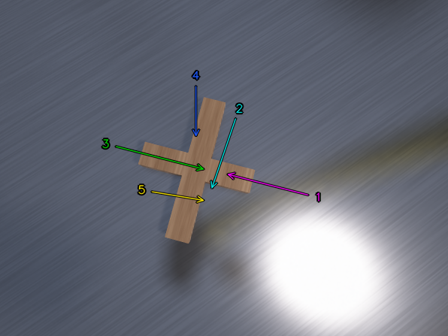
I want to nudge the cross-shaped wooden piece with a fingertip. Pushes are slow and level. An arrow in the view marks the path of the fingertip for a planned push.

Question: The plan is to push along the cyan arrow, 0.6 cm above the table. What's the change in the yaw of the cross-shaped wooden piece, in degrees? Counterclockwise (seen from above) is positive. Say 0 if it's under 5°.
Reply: -28
